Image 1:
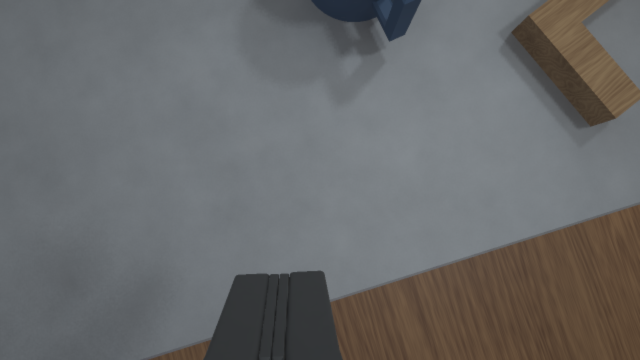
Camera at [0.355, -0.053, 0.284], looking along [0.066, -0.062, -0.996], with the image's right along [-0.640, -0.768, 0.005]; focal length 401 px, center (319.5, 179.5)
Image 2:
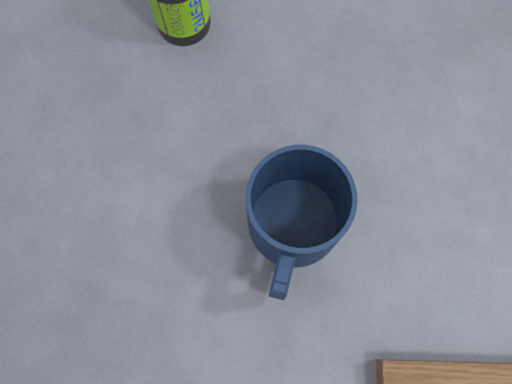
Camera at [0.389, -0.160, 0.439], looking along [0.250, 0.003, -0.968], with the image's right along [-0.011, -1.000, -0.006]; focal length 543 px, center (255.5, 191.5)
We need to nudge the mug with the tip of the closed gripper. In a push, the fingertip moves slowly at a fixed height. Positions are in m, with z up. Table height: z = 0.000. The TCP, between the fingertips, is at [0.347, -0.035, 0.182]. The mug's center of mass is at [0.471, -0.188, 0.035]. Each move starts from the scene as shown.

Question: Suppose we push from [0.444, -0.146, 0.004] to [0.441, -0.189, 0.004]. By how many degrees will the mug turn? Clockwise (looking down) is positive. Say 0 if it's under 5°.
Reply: -22

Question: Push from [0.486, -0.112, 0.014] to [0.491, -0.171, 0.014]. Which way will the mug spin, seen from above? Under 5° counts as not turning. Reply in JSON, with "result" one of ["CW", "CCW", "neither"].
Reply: {"result": "CW"}

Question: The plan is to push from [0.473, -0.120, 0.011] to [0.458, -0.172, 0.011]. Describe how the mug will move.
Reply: It slides, and turns counterclockwise by about 20° (seen from above).

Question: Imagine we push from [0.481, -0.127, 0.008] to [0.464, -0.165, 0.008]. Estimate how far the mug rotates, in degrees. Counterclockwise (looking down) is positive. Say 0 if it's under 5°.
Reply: 17
